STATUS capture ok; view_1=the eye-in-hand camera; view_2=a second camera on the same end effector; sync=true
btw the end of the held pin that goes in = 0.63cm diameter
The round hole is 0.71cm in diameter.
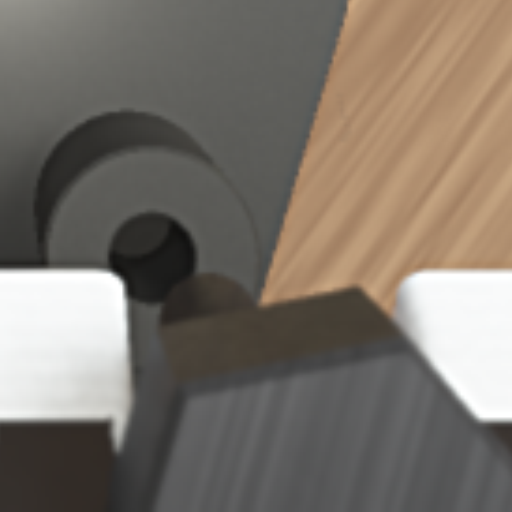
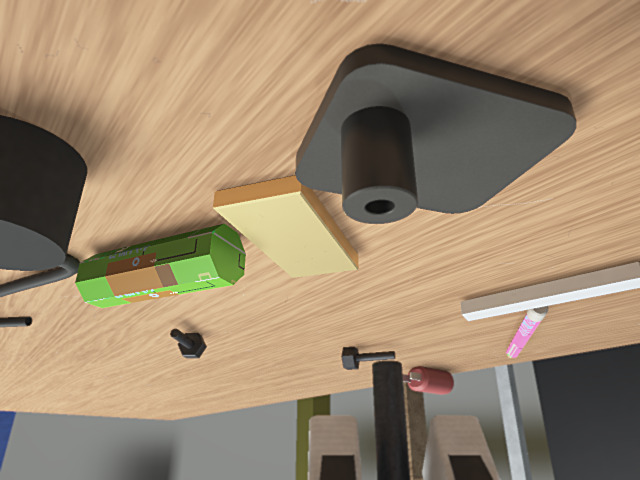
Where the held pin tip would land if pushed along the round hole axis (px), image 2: (378, 214)
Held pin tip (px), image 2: (386, 363)
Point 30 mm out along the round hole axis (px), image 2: (387, 332)
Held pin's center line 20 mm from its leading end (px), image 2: (393, 468)
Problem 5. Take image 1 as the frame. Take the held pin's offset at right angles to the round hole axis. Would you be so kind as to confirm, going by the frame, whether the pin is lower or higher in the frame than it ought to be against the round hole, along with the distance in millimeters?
Higher, 3.3 mm
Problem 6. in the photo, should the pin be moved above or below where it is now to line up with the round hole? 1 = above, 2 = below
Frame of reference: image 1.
2
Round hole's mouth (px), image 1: (152, 259)
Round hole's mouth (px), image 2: (379, 207)
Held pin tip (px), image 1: (208, 325)
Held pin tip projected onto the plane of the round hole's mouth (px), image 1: (152, 217)
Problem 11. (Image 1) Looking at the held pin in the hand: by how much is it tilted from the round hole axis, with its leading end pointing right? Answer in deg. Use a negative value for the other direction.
0
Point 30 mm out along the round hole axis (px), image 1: (197, 357)
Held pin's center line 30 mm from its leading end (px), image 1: (293, 487)
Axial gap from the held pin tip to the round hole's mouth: 35.7 mm
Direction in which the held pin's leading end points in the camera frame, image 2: [0.00, -0.90, 0.43]
